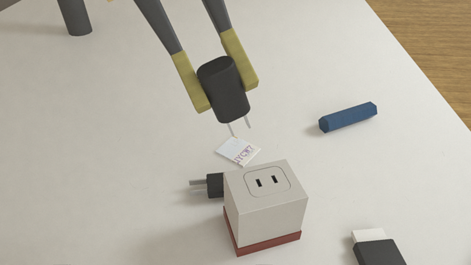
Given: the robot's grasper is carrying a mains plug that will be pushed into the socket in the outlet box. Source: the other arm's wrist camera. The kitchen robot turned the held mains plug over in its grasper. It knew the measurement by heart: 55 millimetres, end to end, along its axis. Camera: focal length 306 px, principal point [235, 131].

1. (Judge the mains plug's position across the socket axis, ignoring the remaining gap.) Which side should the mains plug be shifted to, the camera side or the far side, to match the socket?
The camera side, 10.7 mm.
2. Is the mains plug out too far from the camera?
Yes
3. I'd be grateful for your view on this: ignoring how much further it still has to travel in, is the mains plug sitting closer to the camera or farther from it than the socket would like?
farther
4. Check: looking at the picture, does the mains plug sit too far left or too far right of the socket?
Too far left
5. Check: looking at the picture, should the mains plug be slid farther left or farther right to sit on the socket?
Farther right
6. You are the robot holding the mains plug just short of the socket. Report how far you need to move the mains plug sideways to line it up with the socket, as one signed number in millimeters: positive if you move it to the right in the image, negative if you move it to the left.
+21.3 mm
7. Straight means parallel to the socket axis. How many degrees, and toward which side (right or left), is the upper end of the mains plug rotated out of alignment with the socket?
16° to the left
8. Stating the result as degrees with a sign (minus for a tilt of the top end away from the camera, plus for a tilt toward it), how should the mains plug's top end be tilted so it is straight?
-6°
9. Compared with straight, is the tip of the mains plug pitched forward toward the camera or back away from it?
The tip is pitched back away from the camera.
